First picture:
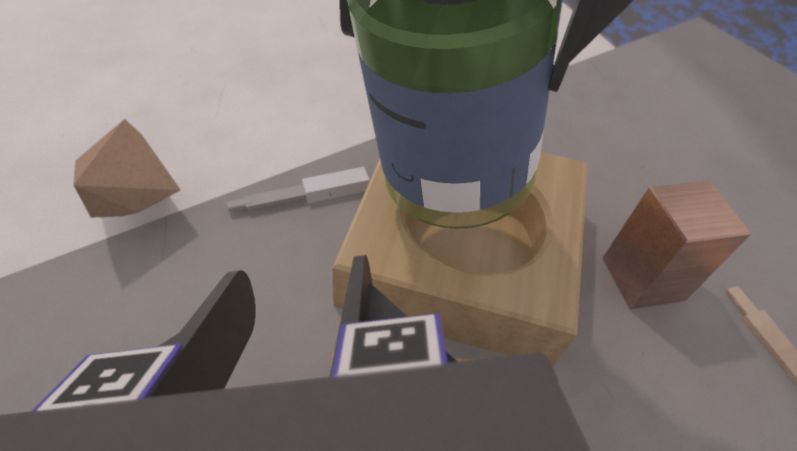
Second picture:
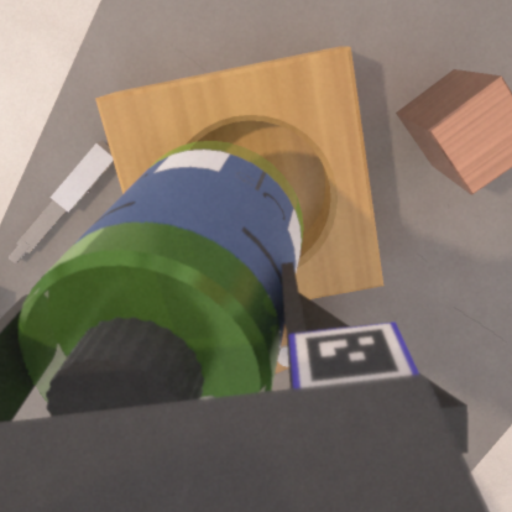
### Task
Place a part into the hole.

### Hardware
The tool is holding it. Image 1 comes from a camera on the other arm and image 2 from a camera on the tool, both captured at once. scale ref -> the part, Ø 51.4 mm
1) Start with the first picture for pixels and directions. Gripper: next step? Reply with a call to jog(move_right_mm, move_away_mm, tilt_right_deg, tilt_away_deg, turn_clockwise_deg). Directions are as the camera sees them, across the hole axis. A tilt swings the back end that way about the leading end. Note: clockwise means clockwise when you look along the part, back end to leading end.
jog(9.5, -0.4, 10, 6, 0)
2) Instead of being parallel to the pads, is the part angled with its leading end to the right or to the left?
right
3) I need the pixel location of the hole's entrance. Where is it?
[476, 211]
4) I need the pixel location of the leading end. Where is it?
[459, 170]
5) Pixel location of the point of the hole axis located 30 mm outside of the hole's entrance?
[494, 150]
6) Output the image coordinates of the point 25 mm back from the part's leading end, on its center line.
[457, 115]
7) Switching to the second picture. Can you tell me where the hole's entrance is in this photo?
[251, 202]
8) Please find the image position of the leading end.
[219, 221]
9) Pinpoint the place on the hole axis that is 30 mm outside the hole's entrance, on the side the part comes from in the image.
[249, 230]
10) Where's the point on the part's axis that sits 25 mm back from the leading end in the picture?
[198, 261]
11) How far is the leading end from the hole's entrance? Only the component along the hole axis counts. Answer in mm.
17 mm
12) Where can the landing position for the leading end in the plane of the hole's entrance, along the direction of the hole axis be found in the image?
[223, 206]
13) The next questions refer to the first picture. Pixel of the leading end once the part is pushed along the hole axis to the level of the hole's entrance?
[451, 203]
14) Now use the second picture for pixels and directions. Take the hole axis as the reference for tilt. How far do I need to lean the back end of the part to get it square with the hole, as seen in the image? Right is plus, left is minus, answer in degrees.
7.1°
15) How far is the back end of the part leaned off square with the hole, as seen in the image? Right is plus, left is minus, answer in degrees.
-7.1°
